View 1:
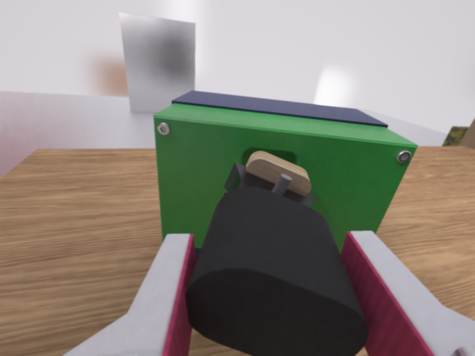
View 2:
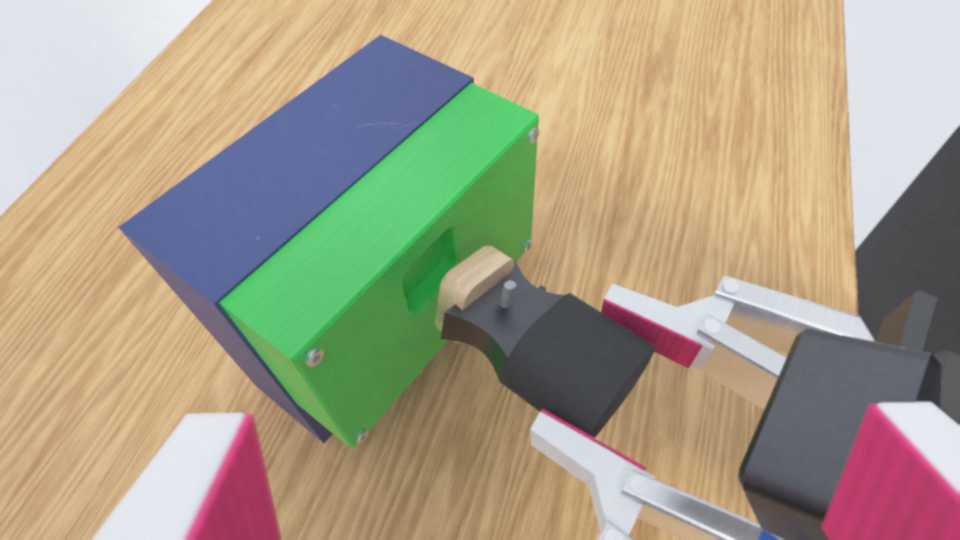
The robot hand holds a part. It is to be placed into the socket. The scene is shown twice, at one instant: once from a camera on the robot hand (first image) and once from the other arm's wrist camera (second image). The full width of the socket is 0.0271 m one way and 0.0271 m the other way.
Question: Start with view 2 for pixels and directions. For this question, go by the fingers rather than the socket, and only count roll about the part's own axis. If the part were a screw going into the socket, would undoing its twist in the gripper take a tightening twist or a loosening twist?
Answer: It would take a loosening twist of 22 degrees.
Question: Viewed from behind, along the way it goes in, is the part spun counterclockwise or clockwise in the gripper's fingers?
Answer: clockwise
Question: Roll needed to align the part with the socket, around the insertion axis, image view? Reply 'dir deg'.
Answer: ccw 17
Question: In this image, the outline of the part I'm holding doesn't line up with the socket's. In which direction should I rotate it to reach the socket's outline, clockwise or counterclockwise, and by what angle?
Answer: Counterclockwise, 17°.
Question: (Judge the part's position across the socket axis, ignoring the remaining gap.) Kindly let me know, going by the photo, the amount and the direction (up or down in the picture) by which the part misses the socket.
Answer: Up, 1.4 mm
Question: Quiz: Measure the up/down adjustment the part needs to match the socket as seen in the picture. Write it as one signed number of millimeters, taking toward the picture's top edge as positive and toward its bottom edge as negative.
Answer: -1.4 mm
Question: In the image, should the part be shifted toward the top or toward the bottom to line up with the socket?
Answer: Toward the bottom
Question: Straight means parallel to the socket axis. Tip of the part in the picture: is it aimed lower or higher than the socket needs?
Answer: higher
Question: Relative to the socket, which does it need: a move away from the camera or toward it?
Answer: away
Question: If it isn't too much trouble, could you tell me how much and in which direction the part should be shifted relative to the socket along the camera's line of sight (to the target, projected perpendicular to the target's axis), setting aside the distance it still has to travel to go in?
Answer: 2.8 mm away from the camera
